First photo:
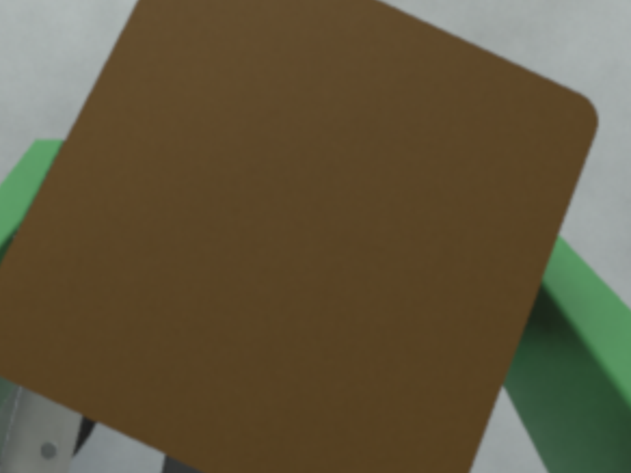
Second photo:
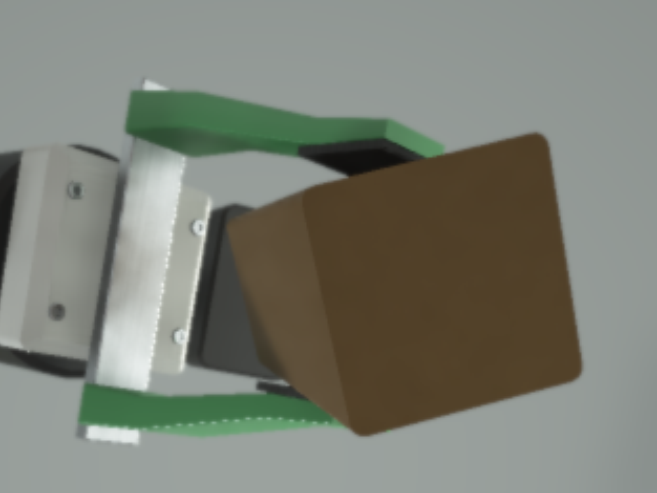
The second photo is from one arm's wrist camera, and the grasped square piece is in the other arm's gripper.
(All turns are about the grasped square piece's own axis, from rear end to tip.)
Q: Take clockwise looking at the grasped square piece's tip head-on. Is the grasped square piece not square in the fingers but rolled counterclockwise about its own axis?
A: Yes
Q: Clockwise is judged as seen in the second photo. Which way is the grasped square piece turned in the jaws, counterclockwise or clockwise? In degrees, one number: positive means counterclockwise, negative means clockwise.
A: 24
